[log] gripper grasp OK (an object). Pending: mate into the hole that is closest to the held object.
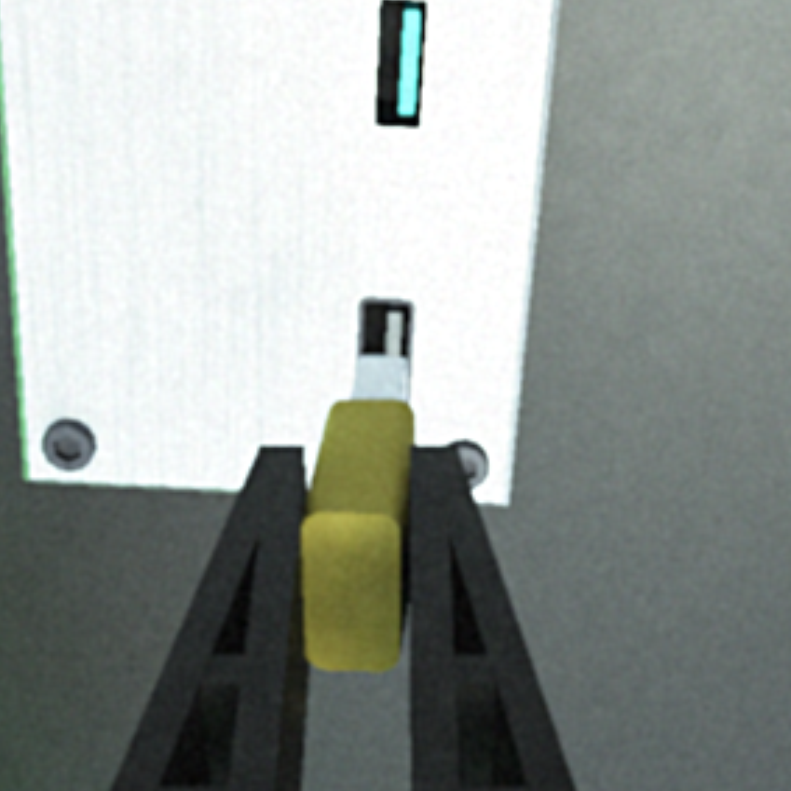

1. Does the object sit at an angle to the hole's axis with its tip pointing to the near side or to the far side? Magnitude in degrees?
0 deg
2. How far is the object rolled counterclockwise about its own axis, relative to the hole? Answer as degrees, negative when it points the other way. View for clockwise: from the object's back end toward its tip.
3
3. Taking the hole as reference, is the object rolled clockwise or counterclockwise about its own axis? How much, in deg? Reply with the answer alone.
counterclockwise, 3 deg
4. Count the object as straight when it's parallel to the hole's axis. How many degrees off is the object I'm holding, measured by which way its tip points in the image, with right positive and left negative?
3°
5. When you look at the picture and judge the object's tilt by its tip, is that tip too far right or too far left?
The tip is too far right.
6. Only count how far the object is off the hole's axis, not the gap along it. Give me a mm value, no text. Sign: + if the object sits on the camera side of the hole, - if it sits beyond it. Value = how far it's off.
3.2
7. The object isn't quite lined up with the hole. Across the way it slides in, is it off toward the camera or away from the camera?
toward
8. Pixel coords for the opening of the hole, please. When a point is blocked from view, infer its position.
(384, 358)
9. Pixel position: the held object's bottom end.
(382, 416)
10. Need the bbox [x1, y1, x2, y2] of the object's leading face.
[357, 355, 406, 475]
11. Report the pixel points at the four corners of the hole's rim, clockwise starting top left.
(363, 300), (411, 303), (404, 413), (358, 411)
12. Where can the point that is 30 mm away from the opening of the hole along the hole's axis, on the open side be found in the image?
(381, 484)
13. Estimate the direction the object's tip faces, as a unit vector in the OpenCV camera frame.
[0.06, -0.50, 0.87]
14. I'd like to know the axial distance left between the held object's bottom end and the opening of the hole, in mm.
22.2 mm
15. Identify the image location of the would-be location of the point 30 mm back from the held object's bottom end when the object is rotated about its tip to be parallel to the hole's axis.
(378, 576)
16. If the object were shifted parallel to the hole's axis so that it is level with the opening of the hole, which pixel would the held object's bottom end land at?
(384, 330)
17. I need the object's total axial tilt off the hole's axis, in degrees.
3 deg
